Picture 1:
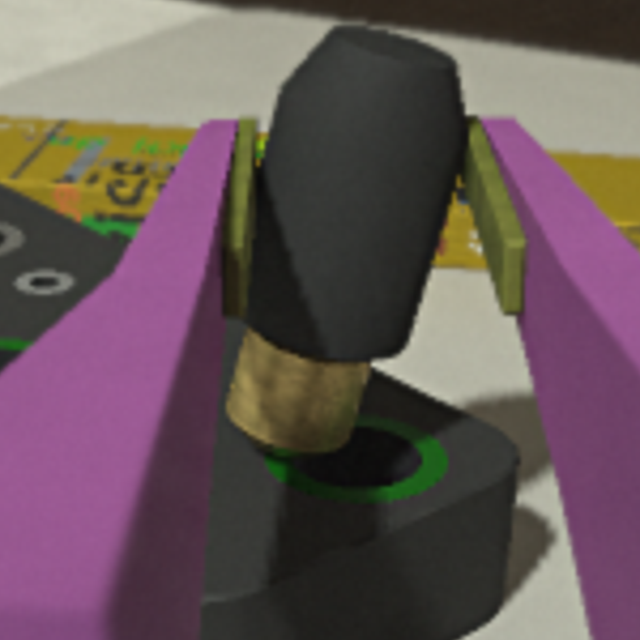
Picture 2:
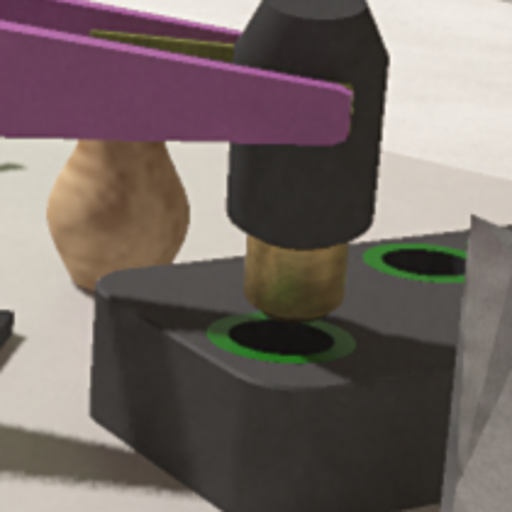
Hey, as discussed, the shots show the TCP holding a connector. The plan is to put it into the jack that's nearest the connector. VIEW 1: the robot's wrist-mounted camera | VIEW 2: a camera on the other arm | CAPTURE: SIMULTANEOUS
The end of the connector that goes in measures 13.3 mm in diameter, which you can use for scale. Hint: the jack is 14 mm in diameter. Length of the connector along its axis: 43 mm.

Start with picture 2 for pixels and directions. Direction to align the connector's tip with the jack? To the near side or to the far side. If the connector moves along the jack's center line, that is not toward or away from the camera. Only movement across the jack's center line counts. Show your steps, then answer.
Picture 2: leading end at (293, 305), jack at (281, 337)
Picture 1: leading end at (283, 435), jack at (355, 456)
Let g be the gap along the axis, d the offset away from picture 2's camera, and s the offset to the right in picture 2
s ≈ 1.2 mm
In picture 2 it looks 4.4 mm out along the axis: 0.95 g + 0.33 d = 4.4
In picture 1 it looks -7.7 mm across the axis (right is positive): -0.99 d - 0.15 s = -7.7
Solving: g = 2.0 mm, d = 7.6 mm
Answer: Near side

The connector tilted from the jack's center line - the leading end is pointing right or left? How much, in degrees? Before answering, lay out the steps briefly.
Leading end at (293, 305)
30 mm back along its center line: (308, 97)
If it were straight, that would be at (313, 82)
The difference has a component of 3.5 px left
At about 7.96 px/mm, that's 3.5 / 7.96 = 0.4 mm
Its tail end leans asin(0.4 / 30) = 1° that way, so its leading end points right
Answer: Right, 1 deg

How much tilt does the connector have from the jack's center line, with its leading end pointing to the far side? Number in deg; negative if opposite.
12

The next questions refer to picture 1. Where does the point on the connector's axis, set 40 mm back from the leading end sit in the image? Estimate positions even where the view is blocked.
(386, 74)

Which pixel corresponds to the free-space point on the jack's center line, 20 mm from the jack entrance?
(365, 280)

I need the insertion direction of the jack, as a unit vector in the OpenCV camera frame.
[-0.04, 0.95, 0.32]

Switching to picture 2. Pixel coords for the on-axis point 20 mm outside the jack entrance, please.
(294, 187)

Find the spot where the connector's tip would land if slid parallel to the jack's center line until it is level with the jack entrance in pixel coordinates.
(291, 320)

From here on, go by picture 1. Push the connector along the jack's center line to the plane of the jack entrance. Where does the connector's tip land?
(283, 452)

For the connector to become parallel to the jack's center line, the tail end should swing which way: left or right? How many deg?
Left, 12 deg

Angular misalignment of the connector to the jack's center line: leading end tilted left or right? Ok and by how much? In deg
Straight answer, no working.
Left, 12 deg
